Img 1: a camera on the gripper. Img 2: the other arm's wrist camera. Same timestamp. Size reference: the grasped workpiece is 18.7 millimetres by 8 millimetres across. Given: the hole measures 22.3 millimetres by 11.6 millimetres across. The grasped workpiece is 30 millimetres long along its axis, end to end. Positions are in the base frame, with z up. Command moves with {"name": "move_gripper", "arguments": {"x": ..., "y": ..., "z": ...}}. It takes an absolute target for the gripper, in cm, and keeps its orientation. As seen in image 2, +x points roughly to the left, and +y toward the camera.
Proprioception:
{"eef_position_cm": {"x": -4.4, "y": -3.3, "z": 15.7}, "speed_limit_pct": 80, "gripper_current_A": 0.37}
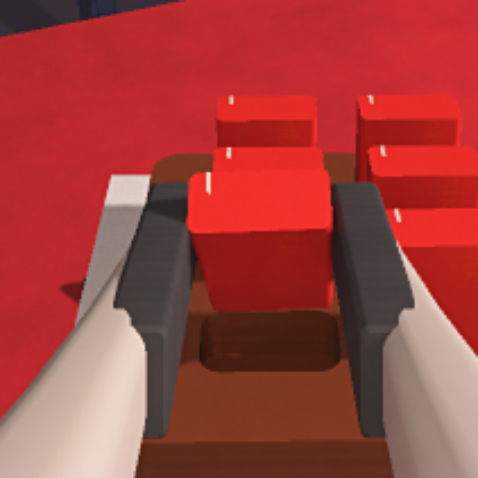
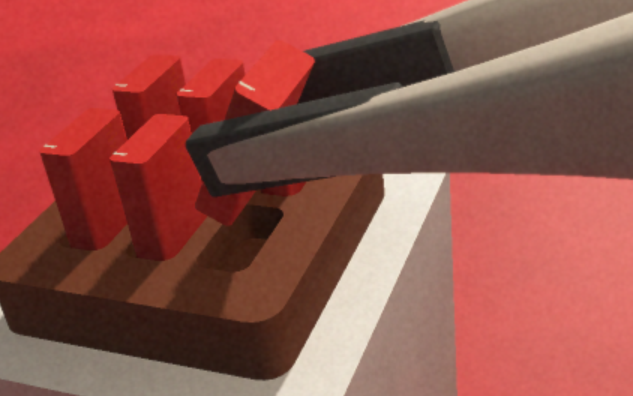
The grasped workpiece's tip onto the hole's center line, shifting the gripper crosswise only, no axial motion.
{"name": "move_gripper", "arguments": {"x": -4.4, "y": -3.3, "z": 15.7}}
